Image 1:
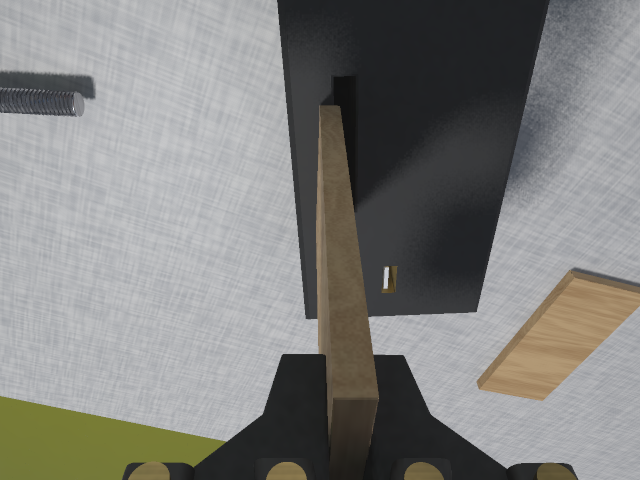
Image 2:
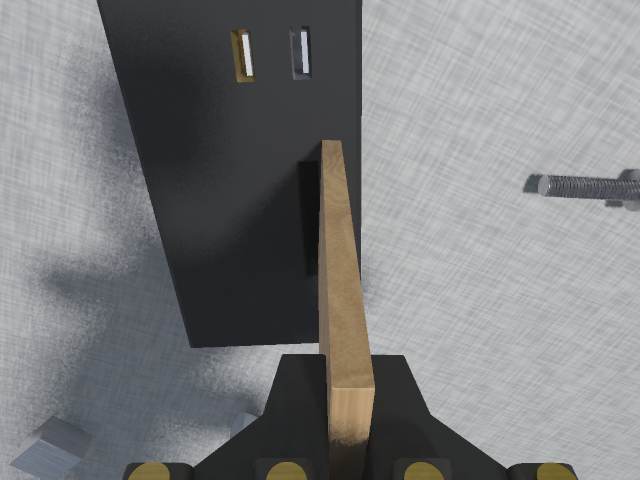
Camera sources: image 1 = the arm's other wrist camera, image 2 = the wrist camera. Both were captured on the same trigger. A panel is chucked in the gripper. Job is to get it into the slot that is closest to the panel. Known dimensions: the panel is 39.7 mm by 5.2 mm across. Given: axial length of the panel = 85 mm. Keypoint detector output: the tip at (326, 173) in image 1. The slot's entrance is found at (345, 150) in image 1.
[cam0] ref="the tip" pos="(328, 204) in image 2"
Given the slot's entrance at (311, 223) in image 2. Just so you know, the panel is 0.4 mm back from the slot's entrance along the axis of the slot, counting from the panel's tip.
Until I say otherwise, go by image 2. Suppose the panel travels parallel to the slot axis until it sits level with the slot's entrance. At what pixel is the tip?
(328, 204)
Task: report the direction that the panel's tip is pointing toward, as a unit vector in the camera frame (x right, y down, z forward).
[-0.01, -0.53, 0.85]
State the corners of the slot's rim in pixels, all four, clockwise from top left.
(297, 162), (318, 161), (323, 276), (306, 277)
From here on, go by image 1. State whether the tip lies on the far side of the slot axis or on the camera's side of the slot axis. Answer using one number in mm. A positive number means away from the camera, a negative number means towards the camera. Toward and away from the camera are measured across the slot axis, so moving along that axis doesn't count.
+6.2
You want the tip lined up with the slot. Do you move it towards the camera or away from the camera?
towards
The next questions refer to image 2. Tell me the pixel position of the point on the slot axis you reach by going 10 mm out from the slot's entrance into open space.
(311, 241)
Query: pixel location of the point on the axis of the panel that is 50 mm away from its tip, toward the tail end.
(334, 318)
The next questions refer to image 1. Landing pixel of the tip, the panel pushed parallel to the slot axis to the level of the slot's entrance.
(326, 172)
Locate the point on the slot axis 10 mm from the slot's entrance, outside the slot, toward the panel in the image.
(347, 168)
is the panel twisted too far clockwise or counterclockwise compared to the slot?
clockwise
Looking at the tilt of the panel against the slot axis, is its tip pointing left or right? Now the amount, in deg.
0 degrees
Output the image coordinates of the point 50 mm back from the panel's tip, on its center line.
(334, 300)
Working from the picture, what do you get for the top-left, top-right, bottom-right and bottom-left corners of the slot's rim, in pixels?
(333, 77), (356, 76), (355, 210), (336, 211)
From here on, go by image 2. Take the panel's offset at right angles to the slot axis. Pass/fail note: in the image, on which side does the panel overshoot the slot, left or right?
Right
